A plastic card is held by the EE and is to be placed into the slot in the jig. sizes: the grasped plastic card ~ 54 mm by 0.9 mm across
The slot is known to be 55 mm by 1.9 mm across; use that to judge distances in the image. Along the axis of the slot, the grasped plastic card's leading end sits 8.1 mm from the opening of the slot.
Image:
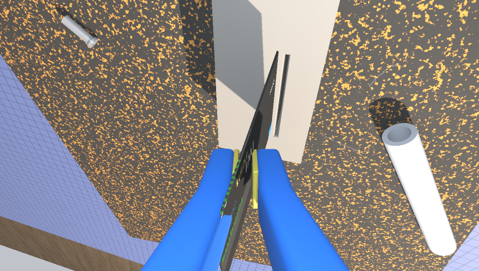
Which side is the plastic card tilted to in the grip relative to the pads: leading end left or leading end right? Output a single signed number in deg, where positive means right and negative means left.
16
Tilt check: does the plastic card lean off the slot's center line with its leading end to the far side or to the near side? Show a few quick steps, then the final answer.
Leading end at (273, 95)
50 mm back along its center line: (247, 176)
If it were straight, that would be at (251, 167)
The difference has a component of 10.5 px to the far side
At about 1.53 px/mm, that's 10.5 / 1.53 = 6.9 mm
Its tail end leans asin(6.9 / 50) = 8° that way, so its leading end points to the near side
So: near side
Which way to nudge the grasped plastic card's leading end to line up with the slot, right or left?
right
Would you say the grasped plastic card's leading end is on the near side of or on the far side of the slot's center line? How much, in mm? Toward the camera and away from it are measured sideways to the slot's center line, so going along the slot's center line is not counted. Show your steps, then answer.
Leading end at (273, 95), slot at (280, 100)
Gap along the axis ≈ 8.1 mm
Pushed straight in, it lands at (276, 86)
Its miss has a component of 12.4 px to the near side
Scale that way ≈ 1.52 px/mm
Offset = 12.4 / 1.52 = 8.2 mm
So: near side, 8.2 mm
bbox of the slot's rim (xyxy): [274, 55, 288, 135]
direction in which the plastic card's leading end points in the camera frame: [0.28, -0.75, 0.59]
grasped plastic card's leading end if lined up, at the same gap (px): (278, 109)
